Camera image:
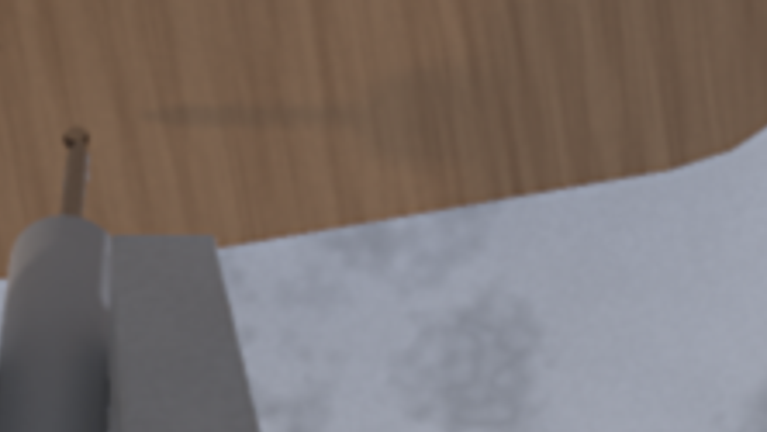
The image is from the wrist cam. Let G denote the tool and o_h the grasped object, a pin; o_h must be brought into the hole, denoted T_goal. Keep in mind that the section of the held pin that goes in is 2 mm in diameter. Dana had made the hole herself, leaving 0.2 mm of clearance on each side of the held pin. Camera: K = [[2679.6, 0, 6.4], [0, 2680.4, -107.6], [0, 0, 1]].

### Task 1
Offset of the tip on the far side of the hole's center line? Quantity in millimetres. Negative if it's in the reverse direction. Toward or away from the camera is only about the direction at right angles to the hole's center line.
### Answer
-1.8
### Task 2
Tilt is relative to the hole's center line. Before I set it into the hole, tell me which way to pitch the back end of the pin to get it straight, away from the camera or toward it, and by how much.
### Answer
Toward the camera by 5°
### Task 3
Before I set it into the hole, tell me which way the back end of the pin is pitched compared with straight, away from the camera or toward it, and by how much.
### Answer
Away from the camera by 5°
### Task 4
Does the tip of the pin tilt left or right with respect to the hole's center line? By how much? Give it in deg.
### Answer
5° right
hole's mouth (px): [76, 139]
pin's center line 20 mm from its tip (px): [65, 264]
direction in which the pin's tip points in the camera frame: [0.08, -0.40, 0.91]
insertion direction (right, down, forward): [0.01, -0.32, 0.95]
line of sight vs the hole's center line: 24°
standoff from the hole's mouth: 4.3 mm
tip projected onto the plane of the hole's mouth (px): [78, 119]
